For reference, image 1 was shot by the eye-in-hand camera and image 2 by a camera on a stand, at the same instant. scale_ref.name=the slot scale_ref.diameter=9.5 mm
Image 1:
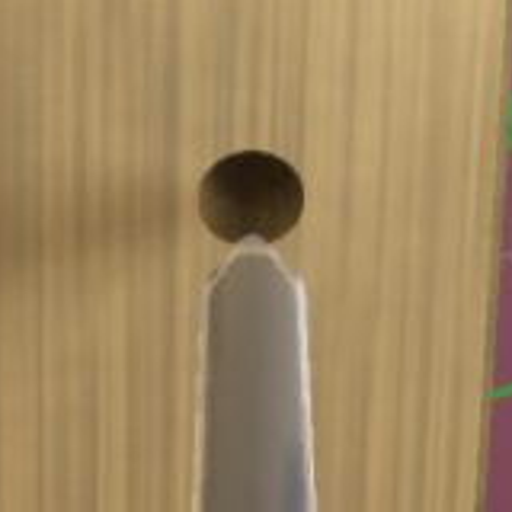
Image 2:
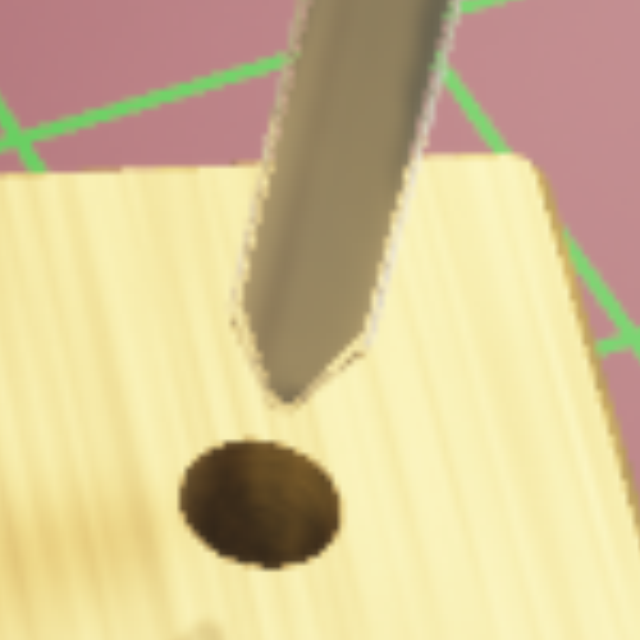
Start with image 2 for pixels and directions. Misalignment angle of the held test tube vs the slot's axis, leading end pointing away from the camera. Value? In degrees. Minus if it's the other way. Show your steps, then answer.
If it were straight, the held test tube would be seen about 41° from end-on
It's seen about 40° from end-on
Its back end leans 41 - 40 = 1° closer to the camera, so its leading end points farther from the camera
Final answer: 1
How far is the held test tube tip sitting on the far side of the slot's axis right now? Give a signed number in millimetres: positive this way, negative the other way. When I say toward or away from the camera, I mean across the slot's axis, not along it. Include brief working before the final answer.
Image 2: leading end at (282, 398), slot at (260, 503)
Image 1: leading end at (252, 245), slot at (250, 199)
Let g be the gap along the axis, d the offset away from image 2's camera, and s the offset to the right in image 2
s ≈ -0.2 mm
In image 2 it looks 6.0 mm out along the axis: 0.65 g + 0.76 d = 6.0
In image 1 it looks 3.7 mm out along the axis: 0.51 g - 0.79 d + 0.34 s = 3.7
Solving: g = 8.4 mm, d = 0.7 mm
Final answer: 0.7
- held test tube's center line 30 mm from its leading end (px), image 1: (253, 497)
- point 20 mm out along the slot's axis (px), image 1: (253, 335)
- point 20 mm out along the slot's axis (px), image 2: (316, 274)
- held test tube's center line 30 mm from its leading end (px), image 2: (369, 43)
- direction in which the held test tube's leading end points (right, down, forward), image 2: [-0.09, 0.61, 0.79]
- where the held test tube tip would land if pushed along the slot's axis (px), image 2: (259, 494)
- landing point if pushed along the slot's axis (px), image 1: (251, 191)
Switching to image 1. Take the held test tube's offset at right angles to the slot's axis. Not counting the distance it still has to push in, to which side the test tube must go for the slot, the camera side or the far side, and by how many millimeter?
To the far side, 0.7 mm.
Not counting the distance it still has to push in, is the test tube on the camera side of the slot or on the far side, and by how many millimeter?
On the camera side, 0.7 mm.
